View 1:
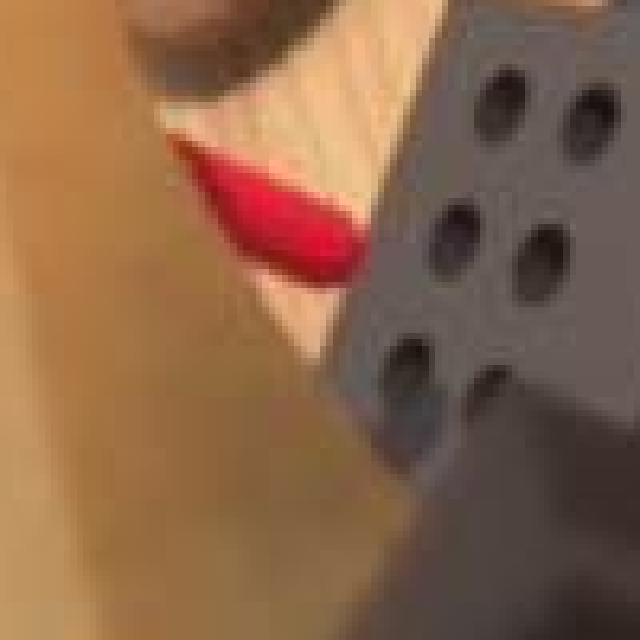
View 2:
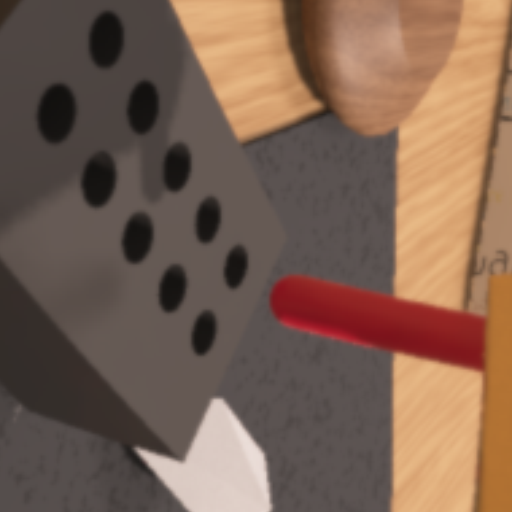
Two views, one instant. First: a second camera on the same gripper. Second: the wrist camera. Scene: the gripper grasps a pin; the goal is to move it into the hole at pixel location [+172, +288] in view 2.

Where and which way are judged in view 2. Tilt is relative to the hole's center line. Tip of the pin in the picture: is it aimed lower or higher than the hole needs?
higher
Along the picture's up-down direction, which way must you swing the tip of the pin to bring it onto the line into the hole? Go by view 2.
Downward
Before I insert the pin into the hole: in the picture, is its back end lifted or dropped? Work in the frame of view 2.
Dropped
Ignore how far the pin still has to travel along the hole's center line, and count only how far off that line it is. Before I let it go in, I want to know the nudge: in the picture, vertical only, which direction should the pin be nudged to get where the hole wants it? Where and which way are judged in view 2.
Down
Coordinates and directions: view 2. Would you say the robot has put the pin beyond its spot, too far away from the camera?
No
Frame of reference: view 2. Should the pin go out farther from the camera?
Yes
